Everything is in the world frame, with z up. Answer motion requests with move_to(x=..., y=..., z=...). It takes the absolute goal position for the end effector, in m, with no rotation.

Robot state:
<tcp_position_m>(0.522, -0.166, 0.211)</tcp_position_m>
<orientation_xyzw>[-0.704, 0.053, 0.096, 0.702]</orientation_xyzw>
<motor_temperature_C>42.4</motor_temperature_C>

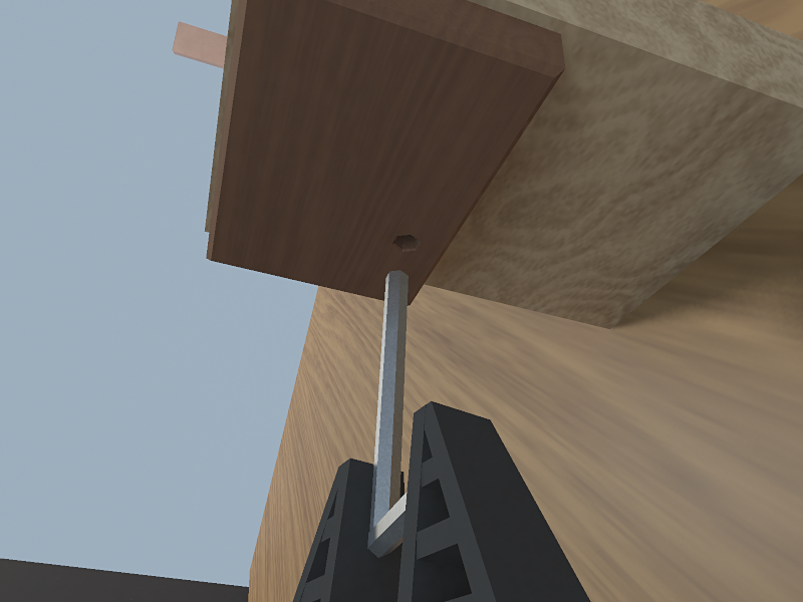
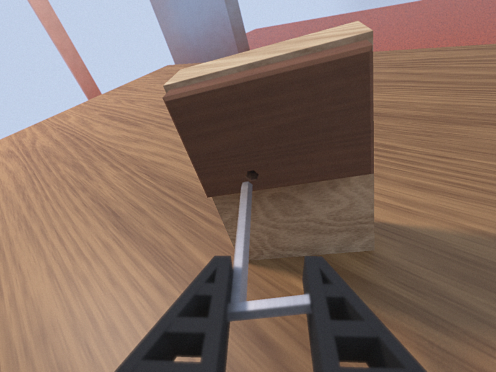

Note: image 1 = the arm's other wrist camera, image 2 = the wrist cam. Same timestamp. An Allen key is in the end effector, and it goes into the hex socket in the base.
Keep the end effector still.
move_to(x=0.522, y=-0.166, z=0.211)

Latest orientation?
[-0.704, 0.053, 0.096, 0.702]
